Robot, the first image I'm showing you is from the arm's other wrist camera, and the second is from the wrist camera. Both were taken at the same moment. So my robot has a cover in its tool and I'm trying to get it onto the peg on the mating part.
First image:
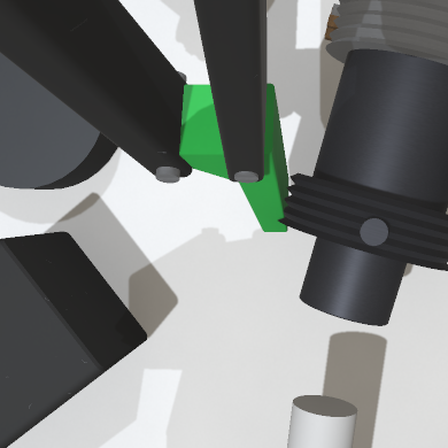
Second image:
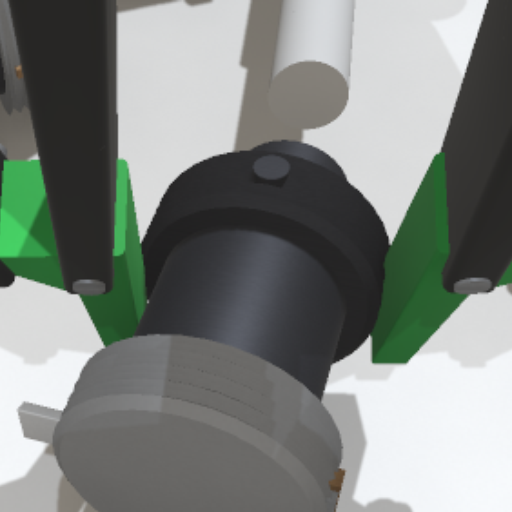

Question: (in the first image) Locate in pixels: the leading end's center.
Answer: x=343, y=310

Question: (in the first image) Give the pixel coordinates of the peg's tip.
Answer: x=325, y=405

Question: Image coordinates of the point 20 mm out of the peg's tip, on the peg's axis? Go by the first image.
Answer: x=335, y=324

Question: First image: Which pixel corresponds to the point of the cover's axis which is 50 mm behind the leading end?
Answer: x=405, y=104

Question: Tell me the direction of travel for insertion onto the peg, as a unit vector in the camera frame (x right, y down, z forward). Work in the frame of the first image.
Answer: [-0.11, 0.98, 0.14]

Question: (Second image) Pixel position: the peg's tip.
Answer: x=307, y=96

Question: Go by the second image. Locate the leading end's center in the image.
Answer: x=290, y=189

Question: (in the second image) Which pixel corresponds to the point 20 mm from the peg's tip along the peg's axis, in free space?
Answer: x=300, y=163

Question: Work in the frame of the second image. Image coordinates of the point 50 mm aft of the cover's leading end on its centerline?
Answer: x=217, y=392

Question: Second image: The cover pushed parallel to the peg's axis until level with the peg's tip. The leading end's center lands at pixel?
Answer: x=299, y=111

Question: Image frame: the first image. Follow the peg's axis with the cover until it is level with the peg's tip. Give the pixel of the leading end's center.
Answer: x=330, y=401

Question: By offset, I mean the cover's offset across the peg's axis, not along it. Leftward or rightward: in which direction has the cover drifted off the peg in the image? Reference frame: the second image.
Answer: Leftward

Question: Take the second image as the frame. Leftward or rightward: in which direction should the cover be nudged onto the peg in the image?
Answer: Rightward

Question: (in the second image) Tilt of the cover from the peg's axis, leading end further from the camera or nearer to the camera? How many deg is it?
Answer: further, 1°

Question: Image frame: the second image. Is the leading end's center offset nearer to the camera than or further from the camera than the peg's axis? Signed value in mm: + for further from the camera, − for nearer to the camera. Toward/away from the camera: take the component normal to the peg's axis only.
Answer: 3.6

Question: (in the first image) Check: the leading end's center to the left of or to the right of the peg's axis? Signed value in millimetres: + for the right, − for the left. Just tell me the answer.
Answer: 1.3

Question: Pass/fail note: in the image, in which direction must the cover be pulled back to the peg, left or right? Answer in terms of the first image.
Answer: Left
